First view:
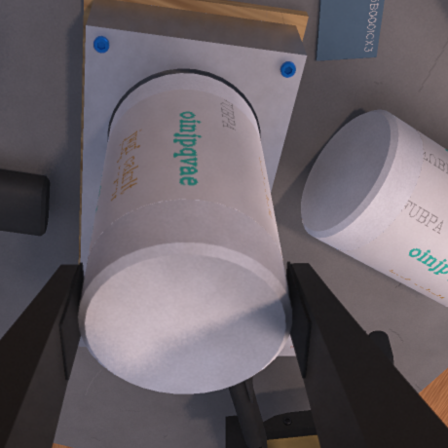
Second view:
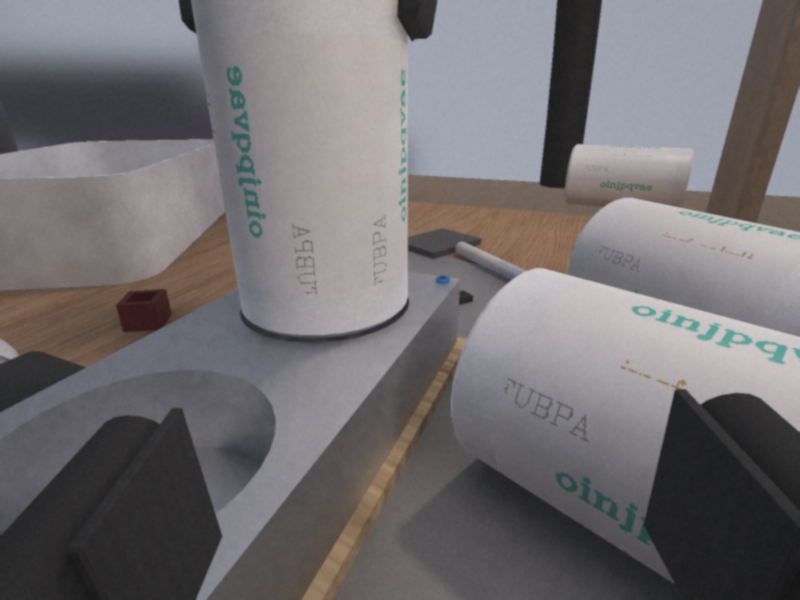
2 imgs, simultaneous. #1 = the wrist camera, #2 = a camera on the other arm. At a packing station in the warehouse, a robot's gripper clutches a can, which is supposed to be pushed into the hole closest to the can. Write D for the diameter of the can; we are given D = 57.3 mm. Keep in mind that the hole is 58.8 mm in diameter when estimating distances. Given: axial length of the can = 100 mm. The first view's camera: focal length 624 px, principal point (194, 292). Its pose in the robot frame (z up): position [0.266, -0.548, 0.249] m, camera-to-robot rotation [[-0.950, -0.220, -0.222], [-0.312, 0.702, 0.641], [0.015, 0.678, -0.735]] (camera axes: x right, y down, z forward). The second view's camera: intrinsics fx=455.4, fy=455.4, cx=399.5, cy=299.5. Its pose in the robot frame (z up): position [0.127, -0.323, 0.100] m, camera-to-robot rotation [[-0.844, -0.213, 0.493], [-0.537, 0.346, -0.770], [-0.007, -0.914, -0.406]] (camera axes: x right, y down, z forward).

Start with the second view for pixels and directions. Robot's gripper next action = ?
It's lined up and straight, so slide it straight in.

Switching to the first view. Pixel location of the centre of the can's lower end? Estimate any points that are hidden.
(184, 143)

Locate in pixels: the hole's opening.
(184, 143)

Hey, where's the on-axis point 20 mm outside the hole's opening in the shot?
(184, 171)

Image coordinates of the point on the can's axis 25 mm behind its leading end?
(184, 179)

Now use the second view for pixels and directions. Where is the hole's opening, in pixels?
(326, 302)

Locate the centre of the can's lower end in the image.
(326, 301)

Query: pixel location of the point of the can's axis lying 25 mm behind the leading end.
(321, 233)

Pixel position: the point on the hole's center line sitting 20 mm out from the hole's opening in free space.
(322, 248)

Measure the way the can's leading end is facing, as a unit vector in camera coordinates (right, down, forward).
[0.01, 0.91, 0.41]

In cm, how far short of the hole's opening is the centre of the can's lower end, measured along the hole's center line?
0.02 cm

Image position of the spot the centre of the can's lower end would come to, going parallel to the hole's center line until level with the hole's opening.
(326, 302)

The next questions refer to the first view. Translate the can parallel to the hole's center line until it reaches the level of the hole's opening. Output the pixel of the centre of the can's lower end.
(184, 143)

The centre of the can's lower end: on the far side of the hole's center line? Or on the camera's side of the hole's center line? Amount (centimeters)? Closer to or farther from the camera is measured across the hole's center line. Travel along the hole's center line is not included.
0.00 cm
